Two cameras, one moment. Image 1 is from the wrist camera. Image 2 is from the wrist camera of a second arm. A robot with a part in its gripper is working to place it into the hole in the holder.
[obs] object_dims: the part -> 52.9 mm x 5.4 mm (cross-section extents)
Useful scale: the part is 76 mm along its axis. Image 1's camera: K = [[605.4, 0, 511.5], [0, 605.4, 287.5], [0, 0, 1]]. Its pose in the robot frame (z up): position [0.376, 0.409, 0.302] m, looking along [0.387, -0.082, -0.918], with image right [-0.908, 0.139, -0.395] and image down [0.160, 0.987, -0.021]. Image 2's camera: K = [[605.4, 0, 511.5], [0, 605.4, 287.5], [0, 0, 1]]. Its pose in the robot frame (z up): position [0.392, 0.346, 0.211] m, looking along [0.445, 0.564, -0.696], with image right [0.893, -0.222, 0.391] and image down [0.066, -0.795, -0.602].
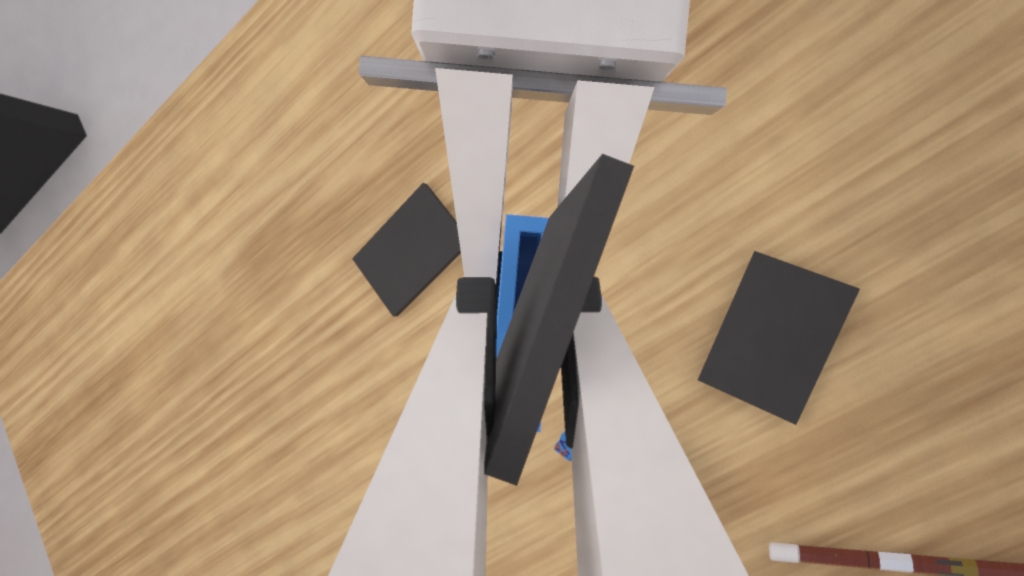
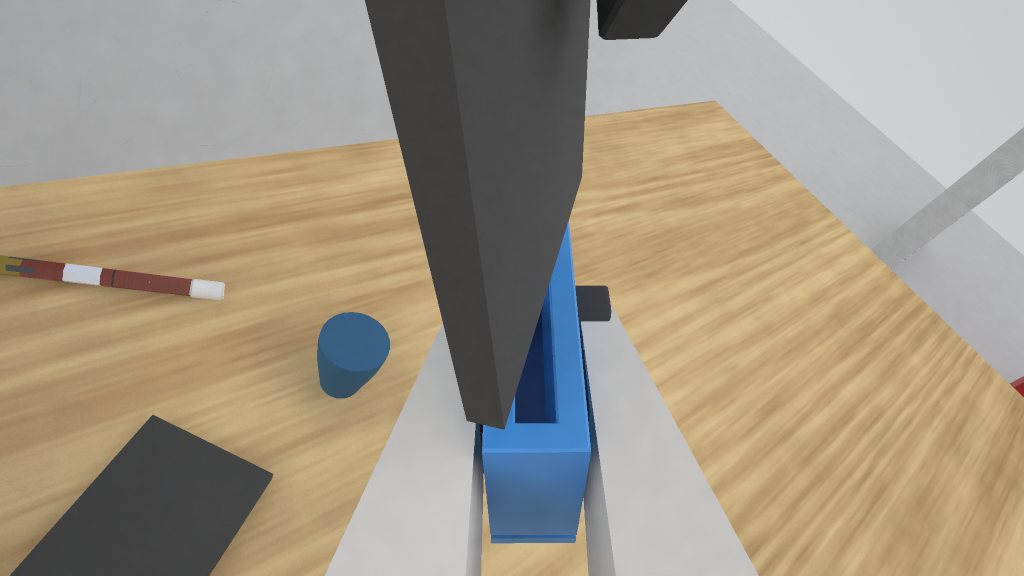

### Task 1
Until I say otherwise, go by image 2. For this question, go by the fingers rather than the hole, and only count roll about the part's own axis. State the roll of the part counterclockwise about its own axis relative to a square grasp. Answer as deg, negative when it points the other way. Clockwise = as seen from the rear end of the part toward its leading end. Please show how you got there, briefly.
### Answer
Across its leading end, its midline runs from (517, 278) to (549, 283)
Square in the fingers, that would run from (516, 282) to (549, 279)
So it's rolled about 21° clockwise
So: -21

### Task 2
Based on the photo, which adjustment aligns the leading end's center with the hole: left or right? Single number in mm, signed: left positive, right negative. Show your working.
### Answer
Leading end at (533, 281), hole at (531, 288)
Gap along the axis ≈ 7.2 mm
Pushed straight in, it lands at (532, 309)
Its miss has a component of 1.2 px right
Scale that way ≈ 5.73 px/mm
Offset = 1.2 / 5.73 = 0.2 mm
So: 0.2

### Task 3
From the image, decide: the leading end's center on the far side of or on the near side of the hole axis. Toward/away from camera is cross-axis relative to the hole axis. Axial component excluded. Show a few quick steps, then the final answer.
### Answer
Leading end at (533, 281), hole at (531, 288)
Gap along the axis ≈ 7.2 mm
Pushed straight in, it lands at (532, 309)
Its miss has a component of 21.5 px to the near side
Scale that way ≈ 4.27 px/mm
Offset = 21.5 / 4.27 = 5.0 mm
So: Near side

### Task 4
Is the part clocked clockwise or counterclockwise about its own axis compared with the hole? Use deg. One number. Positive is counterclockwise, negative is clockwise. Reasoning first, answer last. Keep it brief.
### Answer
Across its leading end, its midline runs from (517, 278) to (549, 283)
Matched to the hole, that would run from (516, 281) to (549, 280)
So it's rolled about 16° clockwise
So: -16

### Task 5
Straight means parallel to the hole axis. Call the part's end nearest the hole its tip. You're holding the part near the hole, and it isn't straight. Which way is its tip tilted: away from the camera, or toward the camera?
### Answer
away
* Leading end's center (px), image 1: (525, 309)
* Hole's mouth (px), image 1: (523, 324)
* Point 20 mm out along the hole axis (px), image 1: (524, 332)
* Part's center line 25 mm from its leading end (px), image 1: (532, 311)
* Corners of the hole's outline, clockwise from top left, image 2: (514, 193), (543, 193), (556, 421), (514, 421)
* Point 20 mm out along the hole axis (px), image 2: (533, 199)
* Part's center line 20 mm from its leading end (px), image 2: (529, 188)
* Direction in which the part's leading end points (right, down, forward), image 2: [0.05, 0.63, 0.78]
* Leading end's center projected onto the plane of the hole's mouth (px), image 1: (524, 307)

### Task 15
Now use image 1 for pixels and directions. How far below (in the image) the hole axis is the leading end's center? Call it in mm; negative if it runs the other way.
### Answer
-5.0
